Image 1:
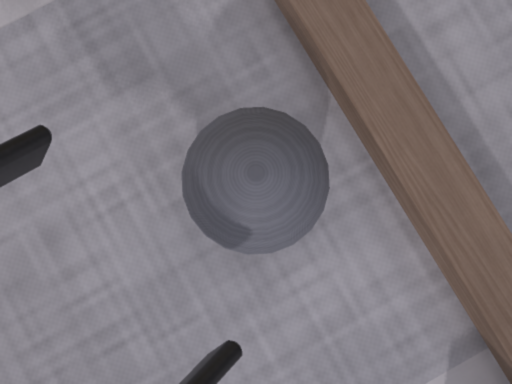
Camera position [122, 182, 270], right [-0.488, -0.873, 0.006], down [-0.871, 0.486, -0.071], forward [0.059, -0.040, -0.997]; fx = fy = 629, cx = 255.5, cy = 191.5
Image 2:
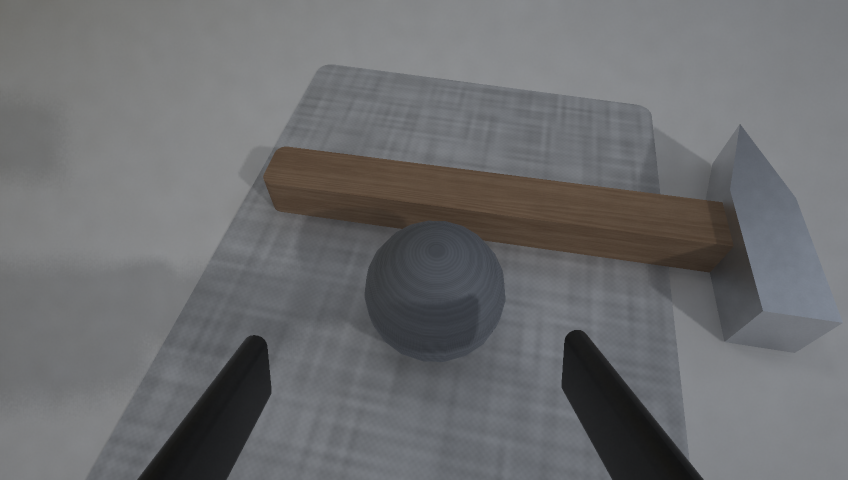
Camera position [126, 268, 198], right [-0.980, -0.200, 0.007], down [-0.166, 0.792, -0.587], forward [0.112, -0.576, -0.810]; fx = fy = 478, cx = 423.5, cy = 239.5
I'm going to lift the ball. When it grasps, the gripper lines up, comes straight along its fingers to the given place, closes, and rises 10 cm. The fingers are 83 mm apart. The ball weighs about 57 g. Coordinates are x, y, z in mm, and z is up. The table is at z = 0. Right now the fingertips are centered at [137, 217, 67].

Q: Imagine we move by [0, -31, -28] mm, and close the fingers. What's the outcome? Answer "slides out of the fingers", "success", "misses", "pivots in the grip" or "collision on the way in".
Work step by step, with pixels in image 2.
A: Open fingertips: [322, 315] and [546, 311]
Their height above the table: 39 mm
Way in: clear.
The fingers overlap it by 9 mm from their tips.
They meet a corner or a slope.
That's too steep for friction to hold.
Answer: slides out of the fingers

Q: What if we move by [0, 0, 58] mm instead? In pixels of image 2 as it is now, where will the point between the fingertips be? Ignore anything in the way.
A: [415, 246]

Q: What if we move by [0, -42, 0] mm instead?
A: [443, 245]

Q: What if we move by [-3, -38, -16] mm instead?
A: [446, 282]

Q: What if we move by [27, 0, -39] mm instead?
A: [344, 389]
